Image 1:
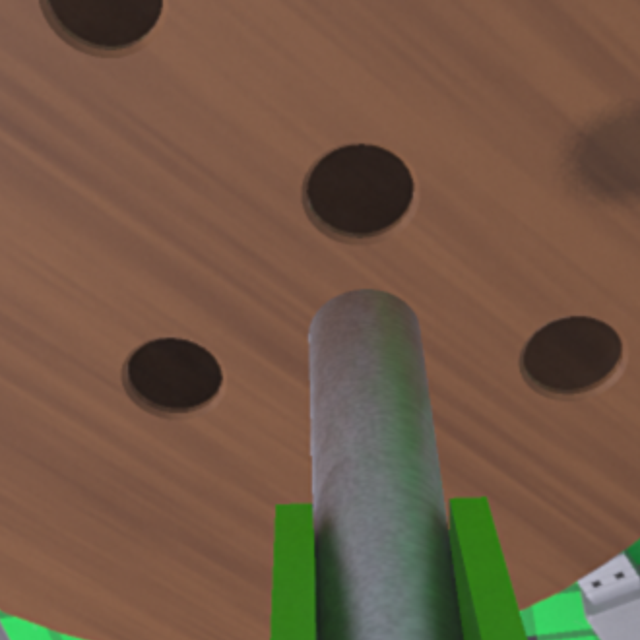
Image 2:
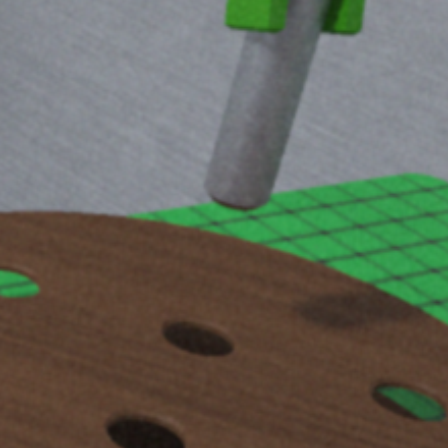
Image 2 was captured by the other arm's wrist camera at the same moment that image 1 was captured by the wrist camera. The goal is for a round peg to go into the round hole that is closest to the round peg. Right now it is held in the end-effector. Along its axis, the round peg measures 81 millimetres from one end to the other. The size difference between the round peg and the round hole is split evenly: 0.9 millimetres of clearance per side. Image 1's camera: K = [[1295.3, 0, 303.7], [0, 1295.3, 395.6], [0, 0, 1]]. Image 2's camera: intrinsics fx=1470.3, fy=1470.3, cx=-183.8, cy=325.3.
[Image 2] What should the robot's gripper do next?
It's lined up and straight, so guide it straight in.
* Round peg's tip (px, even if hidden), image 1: (363, 326)
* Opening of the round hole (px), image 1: (360, 195)
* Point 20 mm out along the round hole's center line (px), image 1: (361, 268)
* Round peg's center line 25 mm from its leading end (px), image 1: (374, 454)
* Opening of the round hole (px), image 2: (199, 336)
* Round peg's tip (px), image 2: (233, 200)
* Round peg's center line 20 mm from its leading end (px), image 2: (259, 115)
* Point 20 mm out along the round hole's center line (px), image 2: (219, 259)
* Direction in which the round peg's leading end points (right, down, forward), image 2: [-0.13, 0.86, 0.49]
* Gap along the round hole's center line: 34 mm
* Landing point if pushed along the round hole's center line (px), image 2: (199, 335)
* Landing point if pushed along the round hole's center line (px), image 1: (361, 192)
